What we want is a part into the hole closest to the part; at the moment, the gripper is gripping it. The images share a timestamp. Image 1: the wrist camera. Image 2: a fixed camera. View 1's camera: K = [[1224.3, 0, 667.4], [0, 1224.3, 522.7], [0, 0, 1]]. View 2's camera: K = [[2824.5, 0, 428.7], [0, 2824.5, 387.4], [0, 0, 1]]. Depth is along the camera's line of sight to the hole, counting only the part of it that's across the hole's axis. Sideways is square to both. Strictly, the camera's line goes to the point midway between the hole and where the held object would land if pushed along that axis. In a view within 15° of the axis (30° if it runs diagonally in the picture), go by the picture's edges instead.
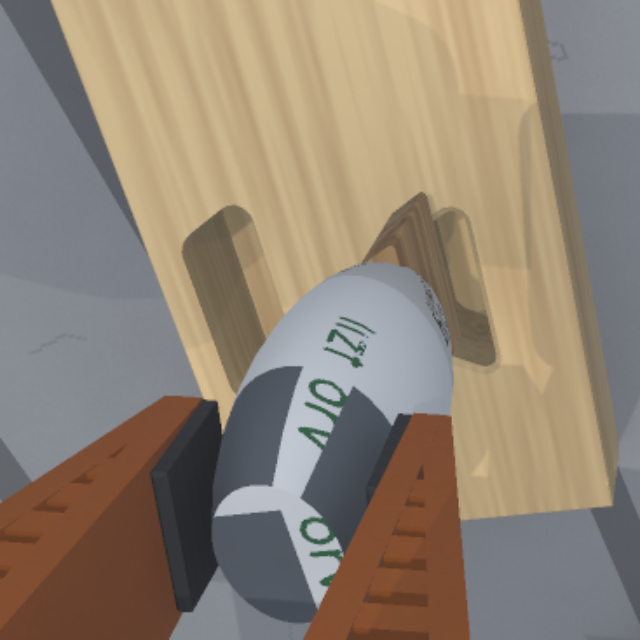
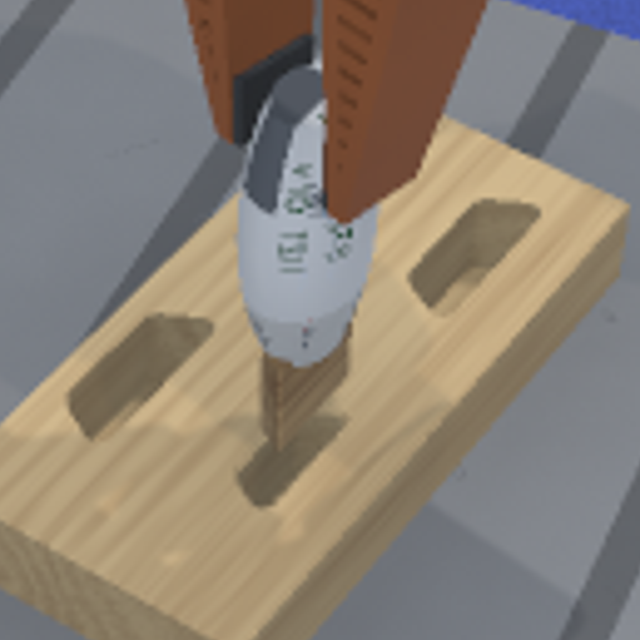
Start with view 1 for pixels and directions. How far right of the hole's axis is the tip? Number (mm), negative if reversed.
-5.6

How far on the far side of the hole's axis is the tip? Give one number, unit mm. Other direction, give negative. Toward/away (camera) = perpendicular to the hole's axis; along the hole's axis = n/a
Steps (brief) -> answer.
View 1: tip at (424, 267), hole at (451, 295)
View 2: tip at (299, 406), hole at (286, 451)
Let g be the gap along the axis, d the offset away from view 1's camera, and s the offset to the right in view 1
s ≈ -5.6 mm
In view 1 it looks -2.3 mm out along the axis: 0.43 g + 0.9 d + 0.03 s = -2.3
In view 2 it looks 8.3 mm out along the axis: 0.65 g - 0.28 d - 0.71 s = 8.3
Solving: g = 4.7 mm, d = -4.6 mm
Final answer: -4.6
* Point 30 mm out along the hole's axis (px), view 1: (414, 381)
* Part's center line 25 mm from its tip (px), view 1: (389, 336)
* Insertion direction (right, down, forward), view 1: [0.03, -0.56, 0.83]
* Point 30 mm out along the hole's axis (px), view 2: (290, 339)
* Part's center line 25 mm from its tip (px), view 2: (304, 313)
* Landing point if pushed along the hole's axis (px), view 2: (299, 423)
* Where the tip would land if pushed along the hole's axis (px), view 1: (430, 255)

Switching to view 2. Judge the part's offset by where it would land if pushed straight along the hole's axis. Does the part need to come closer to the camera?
Yes.
